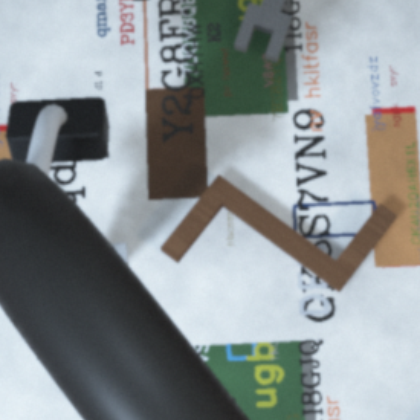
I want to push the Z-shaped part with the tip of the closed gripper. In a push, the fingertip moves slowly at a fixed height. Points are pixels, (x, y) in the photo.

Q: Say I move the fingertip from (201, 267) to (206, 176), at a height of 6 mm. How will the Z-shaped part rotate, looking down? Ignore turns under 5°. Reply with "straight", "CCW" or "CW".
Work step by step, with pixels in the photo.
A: In the photo, it goes mostly up.
The center of mass is at (278, 233).
The push's line passes left of the center of mass.
Pushing up, left of the center of mass, turns it clockwise.
Answer: CW
